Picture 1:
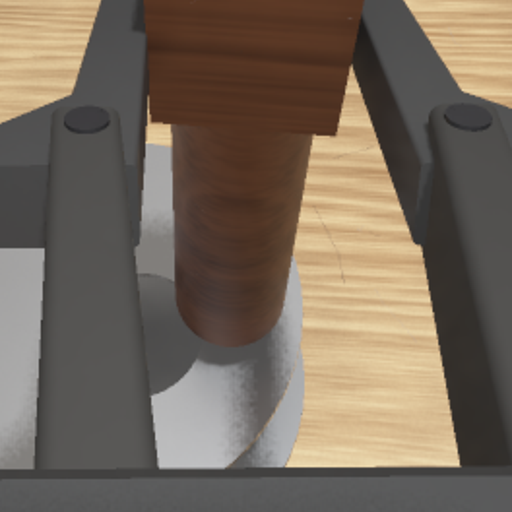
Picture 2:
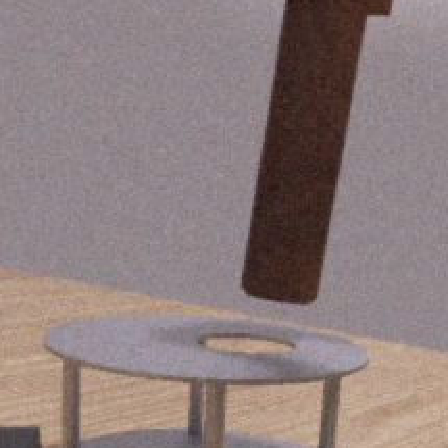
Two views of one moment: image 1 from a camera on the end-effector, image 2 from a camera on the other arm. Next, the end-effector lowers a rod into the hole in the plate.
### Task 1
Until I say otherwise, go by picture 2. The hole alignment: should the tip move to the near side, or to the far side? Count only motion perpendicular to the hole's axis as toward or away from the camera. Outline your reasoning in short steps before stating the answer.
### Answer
Picture 2: tip at [277, 299], hole at [245, 342]
Picture 1: tip at [229, 296], hole at [138, 332]
Let g be the gap along the axis, d the offset away from picture 2's camera, and s the offset to the right in picture 2
s ≈ 8.4 mm
In picture 2 it looks 13.4 mm out along the axis: 0.98 g + 0.19 d = 13.4
In picture 1 it looks 20.5 mm across the axis (right is positive): 0.98 d + 0.22 s = 20.5
Solving: g = 10.0 mm, d = 19.0 mm
Answer: near side
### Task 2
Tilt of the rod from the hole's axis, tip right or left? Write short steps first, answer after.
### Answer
Tip at [277, 299]
50 mm back along its center line: [306, 123]
If it were straight, that would be at [289, 121]
The difference has a component of 17.3 px right
At about 3.54 px/mm, that's 17.3 / 3.54 = 4.9 mm
Its top leans asin(4.9 / 50) = 6° that way, so its tip points left
Answer: left
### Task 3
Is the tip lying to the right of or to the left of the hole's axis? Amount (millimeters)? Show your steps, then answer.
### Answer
Tip at [277, 299], hole at [245, 342]
Gap along the axis ≈ 10.0 mm
Pushed straight in, it lands at [275, 332]
Its miss has a component of 28.9 px right
Scale that way ≈ 3.46 px/mm
Offset = 28.9 / 3.46 = 8.4 mm
Answer: right, 8.4 mm
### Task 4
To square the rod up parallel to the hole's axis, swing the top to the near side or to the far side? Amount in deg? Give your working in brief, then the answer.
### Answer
If it were straight, the rod would be seen about 82° from end-on
It's seen about 85° from end-on
Its top leans 85 - 82 = 3° to the far side, so its tip points to the near side
Answer: near side, 3 degrees
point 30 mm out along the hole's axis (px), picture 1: [118, 263]
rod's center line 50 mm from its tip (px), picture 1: [238, 173]
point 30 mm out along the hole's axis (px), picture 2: [252, 233]
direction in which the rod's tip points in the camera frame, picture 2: [-0.17, 0.96, 0.23]
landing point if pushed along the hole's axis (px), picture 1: [232, 319]
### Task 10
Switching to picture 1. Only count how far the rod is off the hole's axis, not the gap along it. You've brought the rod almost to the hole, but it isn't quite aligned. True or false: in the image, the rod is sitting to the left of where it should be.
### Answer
False
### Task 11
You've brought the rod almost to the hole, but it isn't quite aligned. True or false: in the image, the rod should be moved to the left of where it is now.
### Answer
True
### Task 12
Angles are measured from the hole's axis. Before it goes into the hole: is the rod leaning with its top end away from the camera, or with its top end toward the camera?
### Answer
toward
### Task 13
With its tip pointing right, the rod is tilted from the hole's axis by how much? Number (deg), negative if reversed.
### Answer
-5
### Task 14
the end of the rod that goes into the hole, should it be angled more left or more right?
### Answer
right
